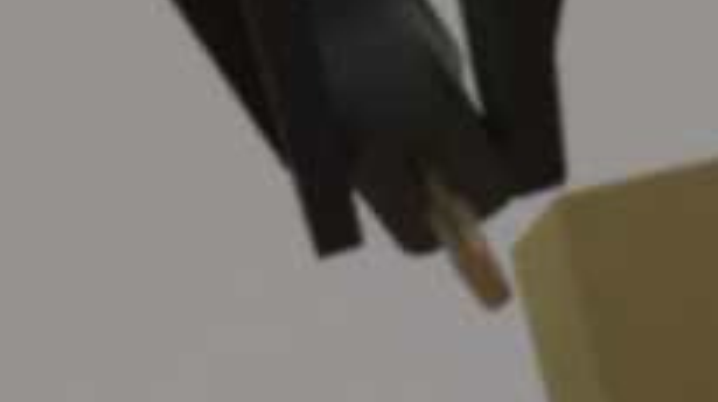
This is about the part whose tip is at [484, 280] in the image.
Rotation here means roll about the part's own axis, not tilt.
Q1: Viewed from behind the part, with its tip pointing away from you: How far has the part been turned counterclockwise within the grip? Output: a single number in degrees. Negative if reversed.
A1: -19

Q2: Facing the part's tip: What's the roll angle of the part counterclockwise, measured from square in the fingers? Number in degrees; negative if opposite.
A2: 19

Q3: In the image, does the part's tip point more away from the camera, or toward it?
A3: Toward

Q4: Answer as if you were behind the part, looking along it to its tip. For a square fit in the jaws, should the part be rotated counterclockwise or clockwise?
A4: Counterclockwise
